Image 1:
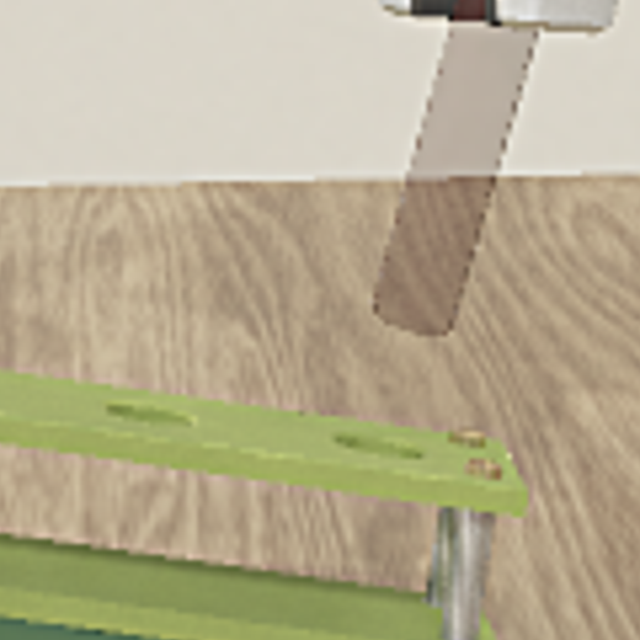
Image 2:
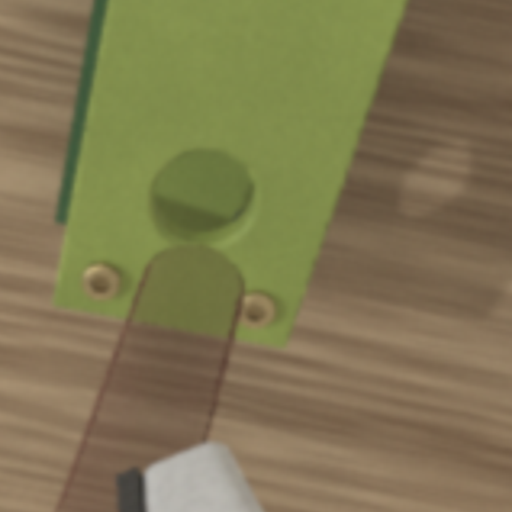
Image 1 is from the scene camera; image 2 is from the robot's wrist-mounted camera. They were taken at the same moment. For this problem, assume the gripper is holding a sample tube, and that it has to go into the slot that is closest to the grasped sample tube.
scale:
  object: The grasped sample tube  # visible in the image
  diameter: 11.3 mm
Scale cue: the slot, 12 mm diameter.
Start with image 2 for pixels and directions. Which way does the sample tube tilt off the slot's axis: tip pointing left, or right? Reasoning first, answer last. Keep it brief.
Tip at (194, 284)
20 mm back along its center line: (157, 402)
If it were straight, that would be at (193, 391)
The difference has a component of 36.7 px left
At about 10.51 px/mm, that's 36.7 / 10.51 = 3.5 mm
Its rear end leans asin(3.5 / 20) = 10° that way, so its tip points right
=> right
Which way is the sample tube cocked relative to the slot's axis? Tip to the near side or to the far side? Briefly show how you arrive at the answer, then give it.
Tip at (194, 284)
20 mm back along its center line: (157, 402)
If it were straight, that would be at (193, 391)
The difference has a component of 12.2 px to the far side
At about 8.48 px/mm, that's 12.2 / 8.48 = 1.4 mm
Its rear end leans asin(1.4 / 20) = 4° that way, so its tip points to the near side
=> near side
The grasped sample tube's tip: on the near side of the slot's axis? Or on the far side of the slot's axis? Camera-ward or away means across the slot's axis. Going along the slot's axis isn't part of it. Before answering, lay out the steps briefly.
Image 2: tip at (194, 284), slot at (203, 201)
Image 1: tip at (410, 320), slot at (380, 445)
Let g be the gap along the axis, d the offset away from image 2's camera, and s the offset to the right in image 2
s ≈ -1.0 mm
In image 2 it looks 8.7 mm out along the axis: 0.45 g + 0.89 d + 0.01 s = 8.7
In image 1 it looks 16.7 mm out along the axis: 0.98 g + 0.07 d + 0.18 s = 16.7
Solving: g = 17.1 mm, d = 1.1 mm
=> far side
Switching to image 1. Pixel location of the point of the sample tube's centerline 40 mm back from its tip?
(491, 39)
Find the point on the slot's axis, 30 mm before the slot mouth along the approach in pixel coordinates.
(413, 223)
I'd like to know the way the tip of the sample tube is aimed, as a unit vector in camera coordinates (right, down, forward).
[-0.26, 0.95, 0.18]
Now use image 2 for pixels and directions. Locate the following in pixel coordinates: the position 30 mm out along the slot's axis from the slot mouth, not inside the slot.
(204, 340)
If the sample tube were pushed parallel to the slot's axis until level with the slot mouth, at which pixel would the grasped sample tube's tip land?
(195, 210)
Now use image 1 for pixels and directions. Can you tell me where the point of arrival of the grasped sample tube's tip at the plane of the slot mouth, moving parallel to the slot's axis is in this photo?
(391, 447)
